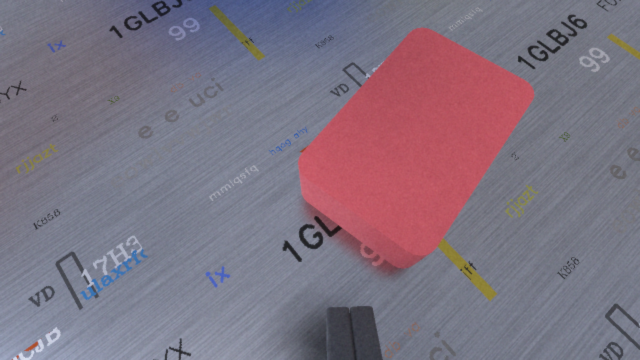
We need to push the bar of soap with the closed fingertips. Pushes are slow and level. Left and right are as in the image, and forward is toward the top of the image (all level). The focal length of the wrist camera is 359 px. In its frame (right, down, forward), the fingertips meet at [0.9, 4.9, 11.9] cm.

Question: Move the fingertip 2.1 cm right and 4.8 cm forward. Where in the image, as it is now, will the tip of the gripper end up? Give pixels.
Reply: [398, 192]

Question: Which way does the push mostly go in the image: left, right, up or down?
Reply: up

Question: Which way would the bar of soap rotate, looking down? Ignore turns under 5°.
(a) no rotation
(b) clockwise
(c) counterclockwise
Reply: a
